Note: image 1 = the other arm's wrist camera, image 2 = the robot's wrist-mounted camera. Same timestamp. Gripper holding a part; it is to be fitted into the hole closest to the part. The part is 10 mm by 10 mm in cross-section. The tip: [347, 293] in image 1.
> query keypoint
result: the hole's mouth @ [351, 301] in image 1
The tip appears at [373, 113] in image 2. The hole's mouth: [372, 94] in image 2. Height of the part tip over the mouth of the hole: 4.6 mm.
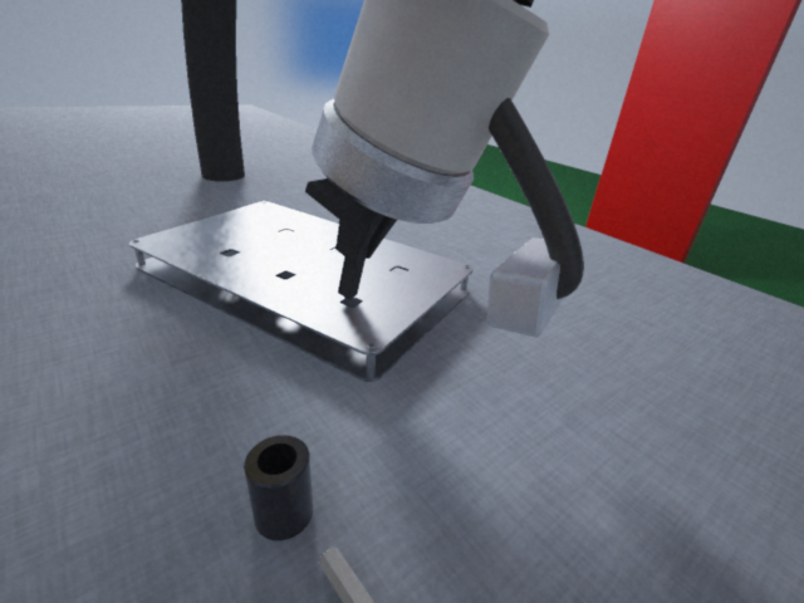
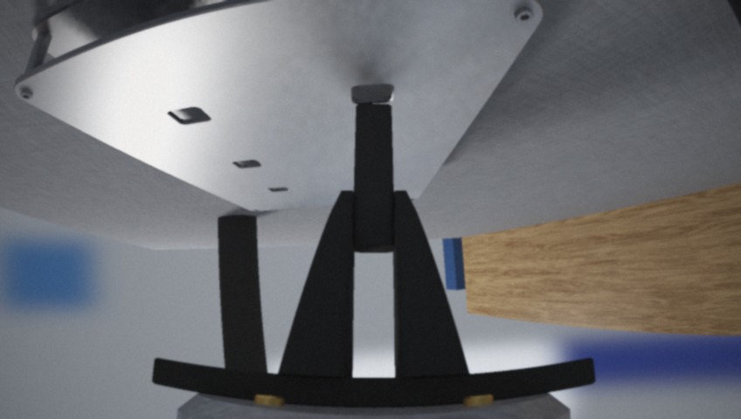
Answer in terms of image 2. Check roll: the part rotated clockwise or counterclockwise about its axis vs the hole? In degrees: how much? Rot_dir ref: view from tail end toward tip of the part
0°
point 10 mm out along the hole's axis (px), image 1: [351, 287]
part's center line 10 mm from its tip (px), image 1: [350, 280]
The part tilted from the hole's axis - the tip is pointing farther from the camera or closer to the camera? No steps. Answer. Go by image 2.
farther
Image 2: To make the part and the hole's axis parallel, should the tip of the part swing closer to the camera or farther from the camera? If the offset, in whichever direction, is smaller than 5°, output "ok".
closer
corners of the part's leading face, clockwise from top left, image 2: [355, 103], [392, 103], [390, 122], [356, 122]
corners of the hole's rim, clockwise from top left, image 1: [338, 302], [349, 295], [364, 300], [352, 308]
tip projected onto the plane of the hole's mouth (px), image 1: [347, 300]
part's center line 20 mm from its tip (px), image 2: [373, 176]
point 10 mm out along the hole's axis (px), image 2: [374, 126]
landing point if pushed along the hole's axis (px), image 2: [372, 99]
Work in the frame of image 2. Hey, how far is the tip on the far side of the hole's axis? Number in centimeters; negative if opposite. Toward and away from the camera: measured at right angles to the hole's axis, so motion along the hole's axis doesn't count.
+0.30
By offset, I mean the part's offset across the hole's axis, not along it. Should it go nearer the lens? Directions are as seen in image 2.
Yes
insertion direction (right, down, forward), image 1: [-0.07, 0.86, 0.51]
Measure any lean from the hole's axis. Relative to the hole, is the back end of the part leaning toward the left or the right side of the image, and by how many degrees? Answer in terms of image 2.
Toward the left side, 4 degrees
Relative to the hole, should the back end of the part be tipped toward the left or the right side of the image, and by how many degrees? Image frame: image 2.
Toward the right side, 4 degrees
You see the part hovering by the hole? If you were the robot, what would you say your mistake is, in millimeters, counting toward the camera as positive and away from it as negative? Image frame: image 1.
-1.8 mm
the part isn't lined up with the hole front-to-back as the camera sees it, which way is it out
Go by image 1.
back, away from the camera
